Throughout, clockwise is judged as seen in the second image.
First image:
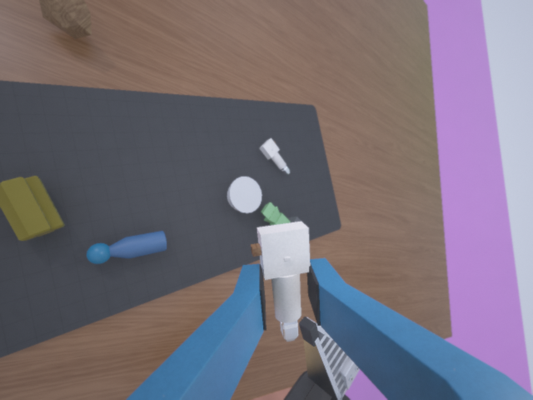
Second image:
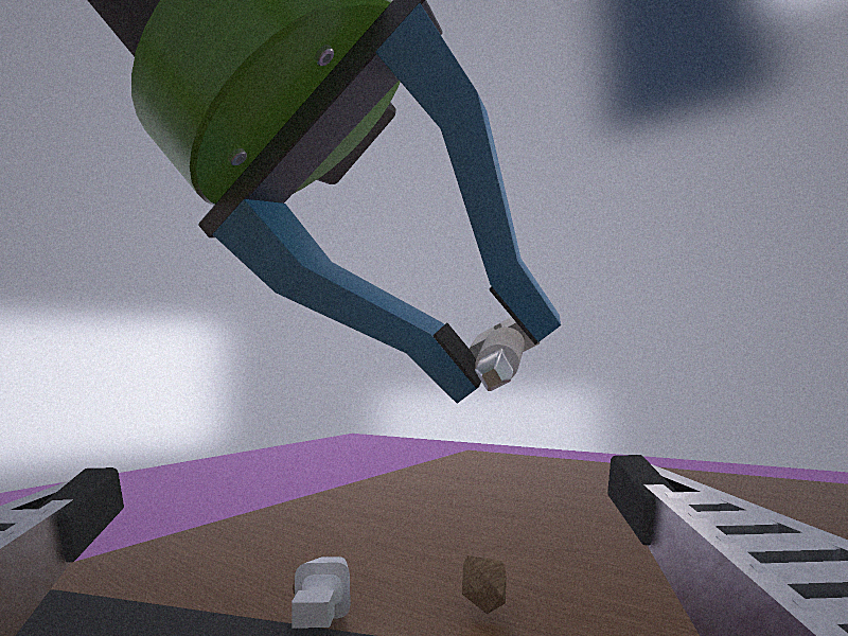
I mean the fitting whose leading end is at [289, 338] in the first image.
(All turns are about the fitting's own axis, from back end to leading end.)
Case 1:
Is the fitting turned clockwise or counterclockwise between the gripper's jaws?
clockwise
